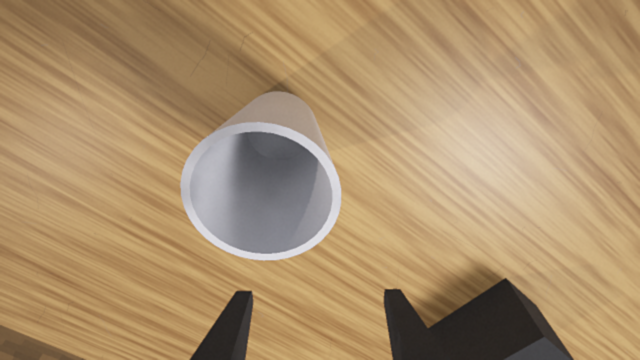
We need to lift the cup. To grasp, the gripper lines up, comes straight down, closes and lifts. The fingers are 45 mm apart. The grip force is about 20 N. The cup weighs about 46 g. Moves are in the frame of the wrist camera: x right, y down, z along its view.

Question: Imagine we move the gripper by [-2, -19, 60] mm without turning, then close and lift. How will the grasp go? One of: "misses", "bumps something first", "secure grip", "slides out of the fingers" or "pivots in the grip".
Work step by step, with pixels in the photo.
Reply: Open fingertips: [271, 220] and [359, 219]
Their height above the table: 52 mm
Way in: a finger hits the cup at [255, 258].
Answer: bumps something first

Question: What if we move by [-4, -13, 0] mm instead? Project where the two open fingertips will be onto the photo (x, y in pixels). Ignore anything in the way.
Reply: [241, 258] and [372, 256]

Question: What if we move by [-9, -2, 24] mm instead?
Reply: [242, 272] and [351, 271]

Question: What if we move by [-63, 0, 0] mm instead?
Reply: [70, 295] and [201, 294]

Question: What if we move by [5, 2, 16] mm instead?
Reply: [272, 287] and [389, 286]

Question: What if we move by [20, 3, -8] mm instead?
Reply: [311, 311] and [450, 309]

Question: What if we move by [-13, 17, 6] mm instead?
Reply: [219, 336] and [344, 335]
